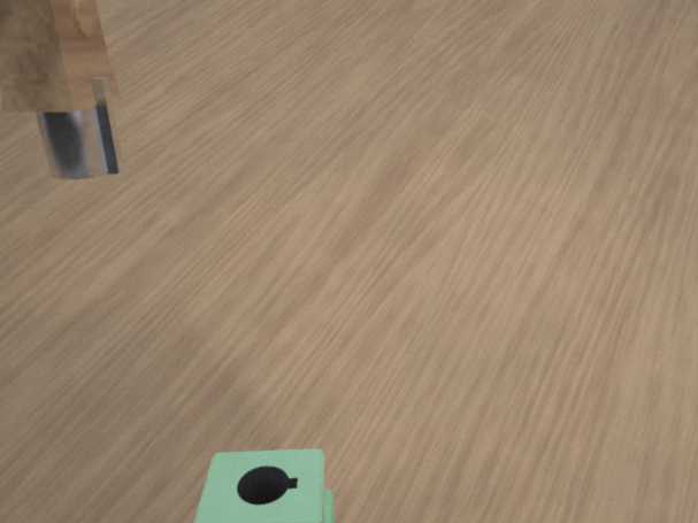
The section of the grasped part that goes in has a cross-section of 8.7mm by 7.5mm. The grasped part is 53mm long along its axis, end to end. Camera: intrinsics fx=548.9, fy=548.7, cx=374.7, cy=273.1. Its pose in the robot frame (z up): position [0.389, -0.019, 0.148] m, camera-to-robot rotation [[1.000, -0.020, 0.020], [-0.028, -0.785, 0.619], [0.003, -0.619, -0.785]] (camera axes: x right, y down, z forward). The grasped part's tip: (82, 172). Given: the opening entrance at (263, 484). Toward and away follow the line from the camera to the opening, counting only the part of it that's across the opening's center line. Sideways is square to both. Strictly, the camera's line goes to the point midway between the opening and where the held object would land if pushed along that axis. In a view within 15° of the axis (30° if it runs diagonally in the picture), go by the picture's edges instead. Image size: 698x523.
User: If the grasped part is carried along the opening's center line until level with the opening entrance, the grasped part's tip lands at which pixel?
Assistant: (140, 446)
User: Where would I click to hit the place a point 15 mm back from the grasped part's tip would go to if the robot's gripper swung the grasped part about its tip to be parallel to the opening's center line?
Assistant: (56, 47)
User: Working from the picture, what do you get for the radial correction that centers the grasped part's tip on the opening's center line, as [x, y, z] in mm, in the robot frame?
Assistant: [21.3, -7.8, 3.6]
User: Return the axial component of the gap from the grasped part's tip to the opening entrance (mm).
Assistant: 45.0 mm
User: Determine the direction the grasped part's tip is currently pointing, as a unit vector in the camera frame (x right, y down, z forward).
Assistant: [-0.01, 0.91, 0.41]
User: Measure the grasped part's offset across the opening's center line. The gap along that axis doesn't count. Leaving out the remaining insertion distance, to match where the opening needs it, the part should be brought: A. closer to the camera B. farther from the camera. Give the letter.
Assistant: A
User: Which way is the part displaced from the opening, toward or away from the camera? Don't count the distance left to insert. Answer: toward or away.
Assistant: away
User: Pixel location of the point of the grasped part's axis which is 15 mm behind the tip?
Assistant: (56, 47)
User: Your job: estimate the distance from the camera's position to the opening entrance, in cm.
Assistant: 9.0 cm
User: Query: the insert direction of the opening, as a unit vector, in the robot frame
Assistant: [-0.02, -0.46, -0.89]
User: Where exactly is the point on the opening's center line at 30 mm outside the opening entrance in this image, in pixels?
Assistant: (246, 306)
